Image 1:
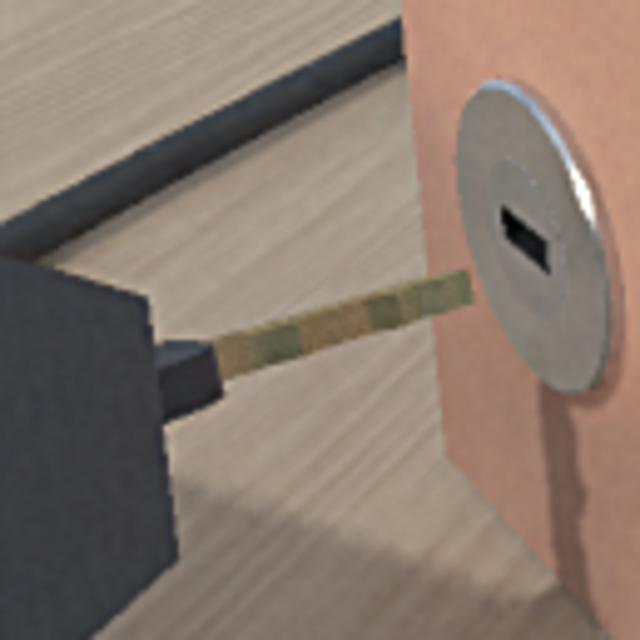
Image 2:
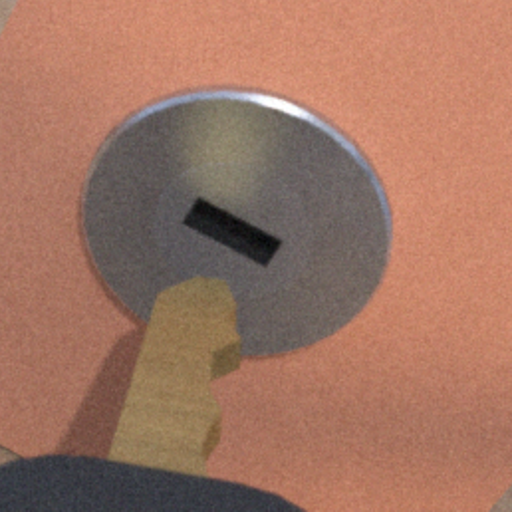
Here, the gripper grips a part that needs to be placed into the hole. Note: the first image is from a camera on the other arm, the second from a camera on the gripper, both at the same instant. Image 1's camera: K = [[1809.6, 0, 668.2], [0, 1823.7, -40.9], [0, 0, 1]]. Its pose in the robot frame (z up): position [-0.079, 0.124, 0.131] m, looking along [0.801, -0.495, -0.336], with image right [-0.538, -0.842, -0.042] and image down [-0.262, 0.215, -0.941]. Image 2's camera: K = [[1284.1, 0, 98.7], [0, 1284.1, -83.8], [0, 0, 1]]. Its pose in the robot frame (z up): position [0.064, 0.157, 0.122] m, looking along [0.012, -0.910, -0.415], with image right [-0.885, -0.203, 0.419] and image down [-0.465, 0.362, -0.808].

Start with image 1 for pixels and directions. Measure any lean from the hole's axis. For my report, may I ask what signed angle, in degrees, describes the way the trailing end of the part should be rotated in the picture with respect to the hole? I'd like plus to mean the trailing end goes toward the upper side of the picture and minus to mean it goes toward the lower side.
-2°
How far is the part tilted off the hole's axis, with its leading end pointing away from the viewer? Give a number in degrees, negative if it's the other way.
-1
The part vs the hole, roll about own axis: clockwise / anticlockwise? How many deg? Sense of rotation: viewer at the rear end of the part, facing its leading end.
anticlockwise, 25°
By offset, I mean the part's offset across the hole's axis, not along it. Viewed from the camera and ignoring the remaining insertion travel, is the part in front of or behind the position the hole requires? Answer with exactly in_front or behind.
behind
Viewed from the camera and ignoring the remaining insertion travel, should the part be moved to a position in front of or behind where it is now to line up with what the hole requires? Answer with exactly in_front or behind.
in_front
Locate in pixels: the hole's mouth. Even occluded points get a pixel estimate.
x=525, y=238
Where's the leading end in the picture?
x=466, y=285
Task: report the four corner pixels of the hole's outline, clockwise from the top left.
x=501, y=203, x=547, y=240, x=550, y=276, x=503, y=237
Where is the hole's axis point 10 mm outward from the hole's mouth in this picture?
x=416, y=275
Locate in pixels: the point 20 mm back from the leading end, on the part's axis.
x=230, y=356
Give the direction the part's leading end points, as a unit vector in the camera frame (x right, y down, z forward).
[0.86, -0.19, 0.47]
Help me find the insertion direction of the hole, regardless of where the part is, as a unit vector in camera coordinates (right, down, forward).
[0.84, -0.21, 0.50]
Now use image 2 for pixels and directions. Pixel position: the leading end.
x=210, y=292
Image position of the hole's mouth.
x=232, y=231
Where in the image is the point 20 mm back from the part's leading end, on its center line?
x=167, y=467
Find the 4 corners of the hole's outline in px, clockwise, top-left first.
x=198, y=195, x=283, y=241, x=265, y=267, x=181, y=222
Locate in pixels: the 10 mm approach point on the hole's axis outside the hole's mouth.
x=218, y=306
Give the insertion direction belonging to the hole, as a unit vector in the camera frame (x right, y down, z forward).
[0.20, -0.36, 0.91]
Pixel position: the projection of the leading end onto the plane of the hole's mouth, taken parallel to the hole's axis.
x=218, y=251
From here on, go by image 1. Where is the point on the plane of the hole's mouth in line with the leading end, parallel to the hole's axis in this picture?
x=526, y=264
